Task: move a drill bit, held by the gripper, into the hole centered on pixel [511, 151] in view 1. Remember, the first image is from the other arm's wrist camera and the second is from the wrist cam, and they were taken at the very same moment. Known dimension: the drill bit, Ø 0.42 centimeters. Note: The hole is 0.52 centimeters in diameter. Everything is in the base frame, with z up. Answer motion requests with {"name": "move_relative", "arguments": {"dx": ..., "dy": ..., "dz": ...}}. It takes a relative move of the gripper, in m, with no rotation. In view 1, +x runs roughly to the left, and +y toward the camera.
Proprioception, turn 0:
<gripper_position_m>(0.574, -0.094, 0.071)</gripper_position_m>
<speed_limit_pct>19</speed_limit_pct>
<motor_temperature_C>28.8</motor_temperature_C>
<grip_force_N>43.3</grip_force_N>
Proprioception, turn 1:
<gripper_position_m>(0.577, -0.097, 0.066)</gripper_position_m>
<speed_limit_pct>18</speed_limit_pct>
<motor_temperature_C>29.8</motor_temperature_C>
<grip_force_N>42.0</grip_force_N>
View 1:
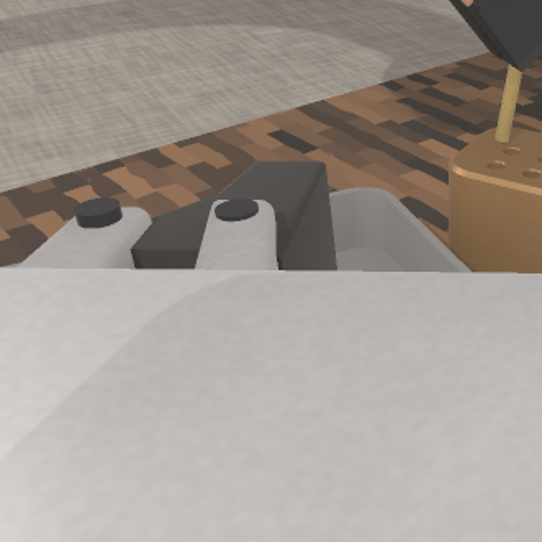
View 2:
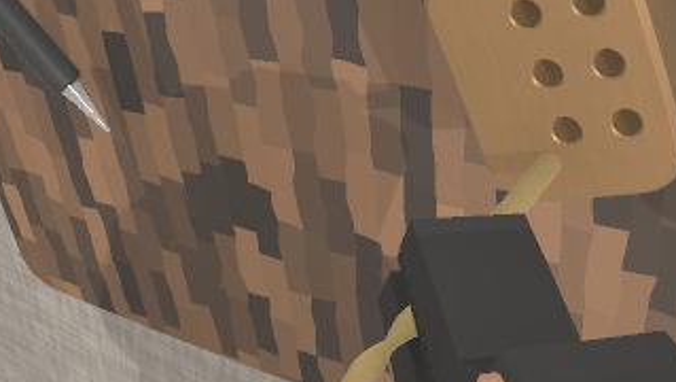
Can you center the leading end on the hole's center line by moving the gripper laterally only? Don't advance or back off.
{"name": "move_relative", "arguments": {"dx": -0.003, "dy": 0.006, "dz": 0.000}}
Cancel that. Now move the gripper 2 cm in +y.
{"name": "move_relative", "arguments": {"dx": 0.000, "dy": 0.020, "dz": 0.000}}
